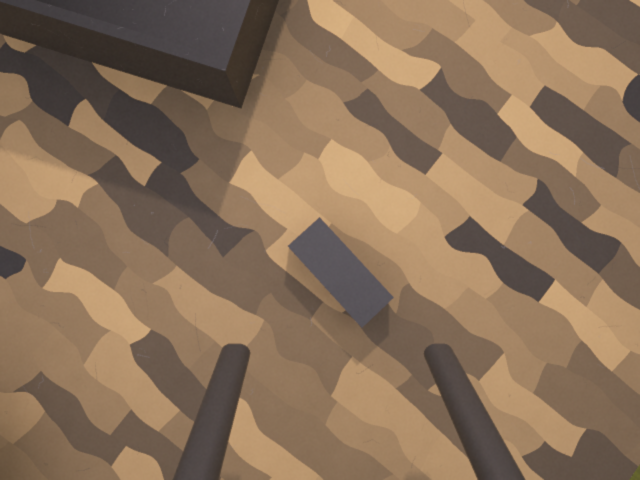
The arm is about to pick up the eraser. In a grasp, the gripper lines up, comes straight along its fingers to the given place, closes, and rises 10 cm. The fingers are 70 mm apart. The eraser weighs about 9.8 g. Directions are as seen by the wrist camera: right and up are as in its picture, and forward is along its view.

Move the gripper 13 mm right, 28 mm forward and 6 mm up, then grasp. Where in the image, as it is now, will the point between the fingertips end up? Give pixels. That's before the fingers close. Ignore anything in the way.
(361, 323)

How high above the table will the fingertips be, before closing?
7 mm

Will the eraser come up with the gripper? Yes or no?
No
